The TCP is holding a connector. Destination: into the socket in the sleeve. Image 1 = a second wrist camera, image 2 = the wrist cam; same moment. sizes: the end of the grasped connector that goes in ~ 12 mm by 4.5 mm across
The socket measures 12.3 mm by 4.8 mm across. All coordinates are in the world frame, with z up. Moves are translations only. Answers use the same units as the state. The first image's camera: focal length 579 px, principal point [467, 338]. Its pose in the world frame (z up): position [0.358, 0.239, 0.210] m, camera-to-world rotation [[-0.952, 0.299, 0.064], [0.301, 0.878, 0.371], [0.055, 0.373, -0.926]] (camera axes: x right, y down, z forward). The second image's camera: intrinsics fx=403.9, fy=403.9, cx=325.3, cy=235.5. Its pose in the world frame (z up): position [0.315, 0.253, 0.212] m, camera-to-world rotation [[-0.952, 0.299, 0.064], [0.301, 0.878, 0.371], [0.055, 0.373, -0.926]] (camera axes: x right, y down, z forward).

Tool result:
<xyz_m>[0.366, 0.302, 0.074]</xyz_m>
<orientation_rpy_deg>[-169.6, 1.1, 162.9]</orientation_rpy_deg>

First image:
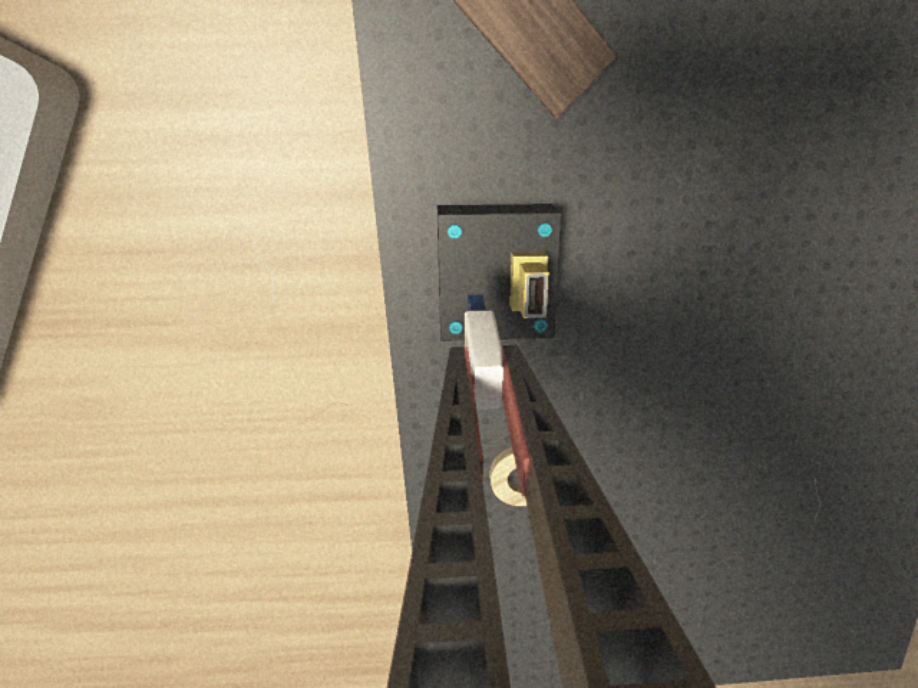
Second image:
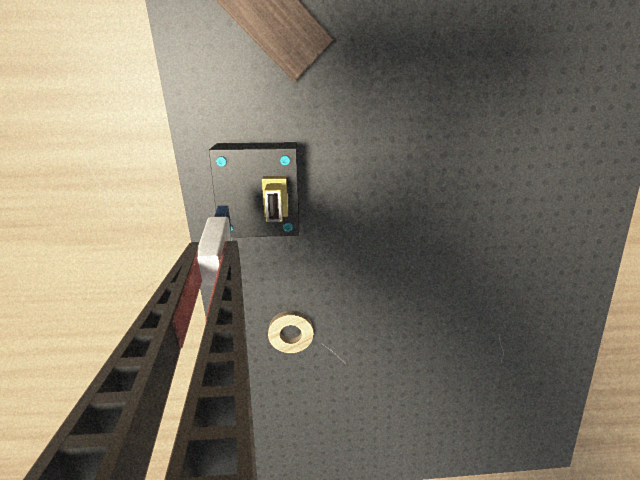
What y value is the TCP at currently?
0.302
